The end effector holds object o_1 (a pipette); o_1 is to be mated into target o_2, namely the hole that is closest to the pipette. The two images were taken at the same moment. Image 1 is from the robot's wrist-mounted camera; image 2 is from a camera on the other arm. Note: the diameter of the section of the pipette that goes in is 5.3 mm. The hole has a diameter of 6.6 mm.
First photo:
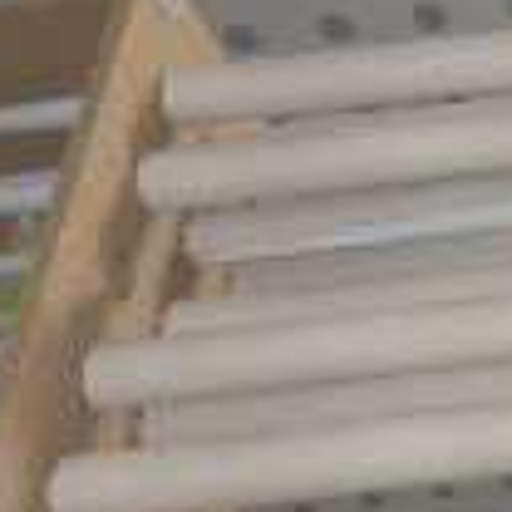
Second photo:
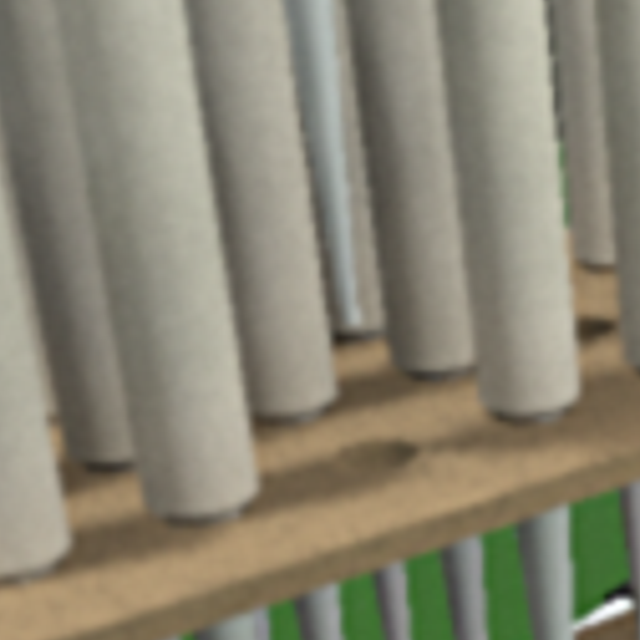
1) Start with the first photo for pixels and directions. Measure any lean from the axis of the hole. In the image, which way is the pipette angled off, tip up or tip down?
Tip down
